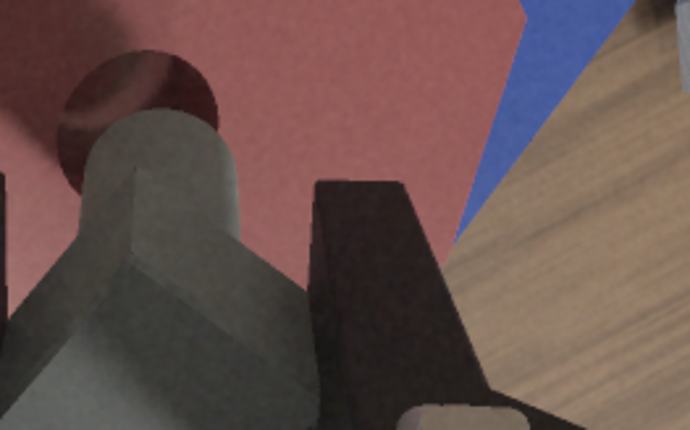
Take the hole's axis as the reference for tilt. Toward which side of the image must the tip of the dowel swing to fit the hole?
Left

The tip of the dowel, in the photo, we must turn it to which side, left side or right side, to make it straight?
left

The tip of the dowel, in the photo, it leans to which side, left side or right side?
right

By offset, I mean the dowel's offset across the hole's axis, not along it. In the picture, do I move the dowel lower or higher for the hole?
Move it higher in the picture.

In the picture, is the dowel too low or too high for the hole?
It's too low in the picture.

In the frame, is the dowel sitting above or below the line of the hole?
Below
